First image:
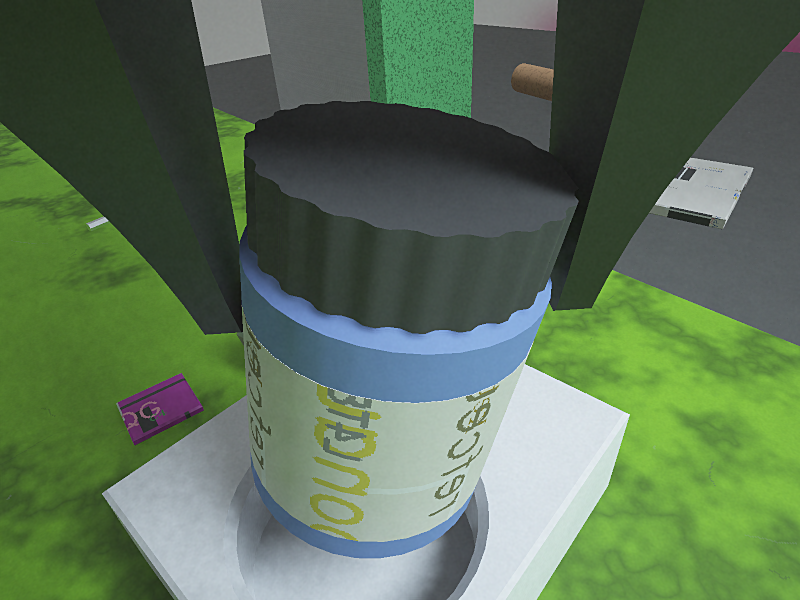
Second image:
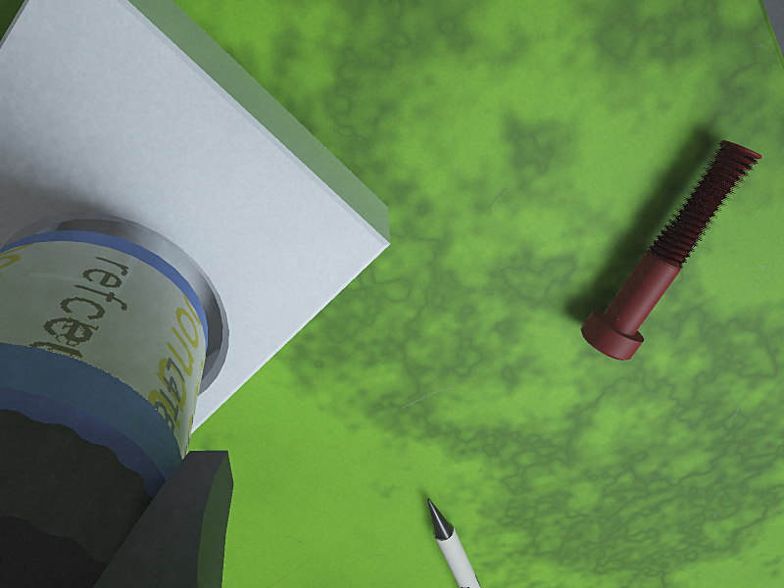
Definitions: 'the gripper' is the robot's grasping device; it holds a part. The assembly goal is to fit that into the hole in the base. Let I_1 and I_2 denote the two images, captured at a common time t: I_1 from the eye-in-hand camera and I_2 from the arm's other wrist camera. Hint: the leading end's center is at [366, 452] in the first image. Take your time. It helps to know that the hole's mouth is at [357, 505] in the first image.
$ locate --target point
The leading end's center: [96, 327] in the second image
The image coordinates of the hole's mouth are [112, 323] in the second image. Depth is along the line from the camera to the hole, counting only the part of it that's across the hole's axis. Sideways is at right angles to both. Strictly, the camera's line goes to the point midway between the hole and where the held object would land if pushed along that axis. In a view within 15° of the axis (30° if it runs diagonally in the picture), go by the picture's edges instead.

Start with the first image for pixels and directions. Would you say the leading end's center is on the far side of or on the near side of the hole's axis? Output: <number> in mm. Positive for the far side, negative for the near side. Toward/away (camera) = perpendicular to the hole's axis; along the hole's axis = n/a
4.4
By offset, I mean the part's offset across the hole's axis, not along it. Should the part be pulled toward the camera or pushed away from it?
pulled
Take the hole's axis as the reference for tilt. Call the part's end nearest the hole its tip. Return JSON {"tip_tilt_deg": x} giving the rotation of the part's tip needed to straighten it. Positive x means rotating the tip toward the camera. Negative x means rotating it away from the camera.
{"tip_tilt_deg": 3}
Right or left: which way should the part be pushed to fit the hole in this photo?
It should be pushed to the left.
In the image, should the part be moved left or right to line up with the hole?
Left
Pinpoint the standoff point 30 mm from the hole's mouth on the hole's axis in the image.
[338, 400]
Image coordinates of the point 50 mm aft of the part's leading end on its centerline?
[402, 229]
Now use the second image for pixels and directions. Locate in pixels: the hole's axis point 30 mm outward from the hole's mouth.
[29, 410]
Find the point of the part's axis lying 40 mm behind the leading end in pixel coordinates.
[9, 480]
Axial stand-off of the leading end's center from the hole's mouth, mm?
10.0 mm
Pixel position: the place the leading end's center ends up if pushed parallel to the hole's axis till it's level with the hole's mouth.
[119, 304]
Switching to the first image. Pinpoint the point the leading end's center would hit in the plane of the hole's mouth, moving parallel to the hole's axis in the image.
[370, 482]
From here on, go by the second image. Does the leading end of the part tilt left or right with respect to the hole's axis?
left
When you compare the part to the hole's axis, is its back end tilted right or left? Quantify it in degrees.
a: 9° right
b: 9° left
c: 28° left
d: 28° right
a
